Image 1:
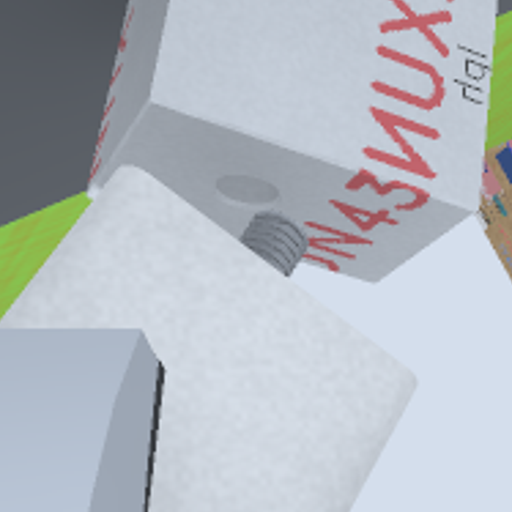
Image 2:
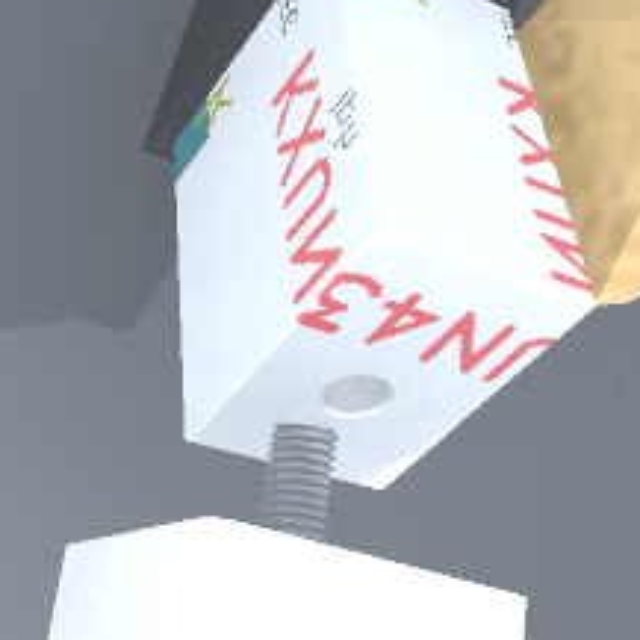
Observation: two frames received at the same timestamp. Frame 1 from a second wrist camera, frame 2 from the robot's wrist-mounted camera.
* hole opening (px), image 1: (246,192)
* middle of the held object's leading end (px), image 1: (282,230)
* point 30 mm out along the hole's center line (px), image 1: (198,479)
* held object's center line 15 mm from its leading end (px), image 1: (203,350)
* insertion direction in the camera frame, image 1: [0.10, -0.92, 0.37]
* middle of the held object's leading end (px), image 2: (306,428)
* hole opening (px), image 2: (356,397)
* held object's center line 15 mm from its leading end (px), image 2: (281,599)
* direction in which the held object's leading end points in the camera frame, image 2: [0.15, -0.92, 0.37]
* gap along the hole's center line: 7 mm
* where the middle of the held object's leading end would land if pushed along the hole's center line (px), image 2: (299,367)
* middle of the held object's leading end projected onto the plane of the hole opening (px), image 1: (291,169)
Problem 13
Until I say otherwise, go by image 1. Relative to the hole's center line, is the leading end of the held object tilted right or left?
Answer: right
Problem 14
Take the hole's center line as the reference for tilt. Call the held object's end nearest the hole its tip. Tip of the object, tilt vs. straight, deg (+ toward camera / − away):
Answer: -9°
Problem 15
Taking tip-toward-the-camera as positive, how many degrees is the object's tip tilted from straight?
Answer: -9 degrees
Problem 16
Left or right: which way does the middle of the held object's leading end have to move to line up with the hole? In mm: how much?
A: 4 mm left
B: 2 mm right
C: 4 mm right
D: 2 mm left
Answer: A
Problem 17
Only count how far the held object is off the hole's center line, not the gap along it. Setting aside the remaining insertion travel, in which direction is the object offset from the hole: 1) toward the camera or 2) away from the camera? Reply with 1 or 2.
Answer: 1
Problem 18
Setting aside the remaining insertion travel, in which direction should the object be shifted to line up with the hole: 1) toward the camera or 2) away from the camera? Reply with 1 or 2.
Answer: 2
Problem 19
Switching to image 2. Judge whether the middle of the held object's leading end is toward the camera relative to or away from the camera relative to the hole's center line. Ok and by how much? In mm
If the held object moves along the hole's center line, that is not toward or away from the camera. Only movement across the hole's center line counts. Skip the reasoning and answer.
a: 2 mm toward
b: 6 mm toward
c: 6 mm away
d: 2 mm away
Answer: b
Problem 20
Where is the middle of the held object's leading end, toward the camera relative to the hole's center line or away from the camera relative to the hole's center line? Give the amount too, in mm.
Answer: toward, 6 mm
